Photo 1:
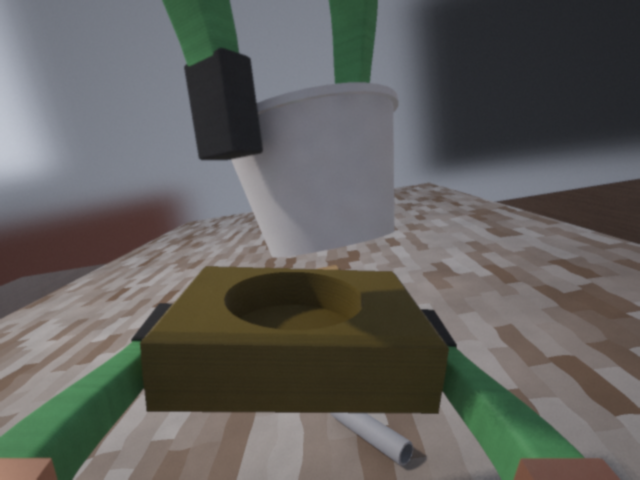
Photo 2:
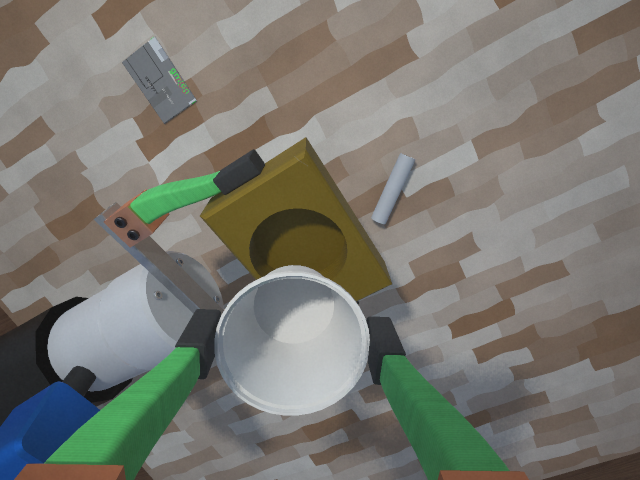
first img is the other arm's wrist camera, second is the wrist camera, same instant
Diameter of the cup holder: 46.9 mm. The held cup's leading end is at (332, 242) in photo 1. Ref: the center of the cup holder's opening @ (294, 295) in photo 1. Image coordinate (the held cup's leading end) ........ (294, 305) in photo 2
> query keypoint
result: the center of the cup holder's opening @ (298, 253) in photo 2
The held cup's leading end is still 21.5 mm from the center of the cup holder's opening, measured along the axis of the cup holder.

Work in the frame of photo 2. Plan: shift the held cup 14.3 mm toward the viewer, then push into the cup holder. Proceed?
Not yet. Swing the held cup's back end 18.1° away from the viewer, pivoting on its leading end. Then make that move, and slide it straight in.
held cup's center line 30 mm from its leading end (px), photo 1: (312, 144)
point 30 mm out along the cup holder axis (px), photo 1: (297, 208)
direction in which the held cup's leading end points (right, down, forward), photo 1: [0.21, 0.98, 0.07]
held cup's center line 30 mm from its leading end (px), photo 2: (293, 337)
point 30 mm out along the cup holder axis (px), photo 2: (296, 292)
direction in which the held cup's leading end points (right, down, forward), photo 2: [-0.06, -0.20, 0.98]
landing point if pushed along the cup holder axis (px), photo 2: (295, 277)
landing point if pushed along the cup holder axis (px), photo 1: (329, 307)
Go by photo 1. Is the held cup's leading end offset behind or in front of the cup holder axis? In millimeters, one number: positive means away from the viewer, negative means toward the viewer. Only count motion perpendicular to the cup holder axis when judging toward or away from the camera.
-8.5
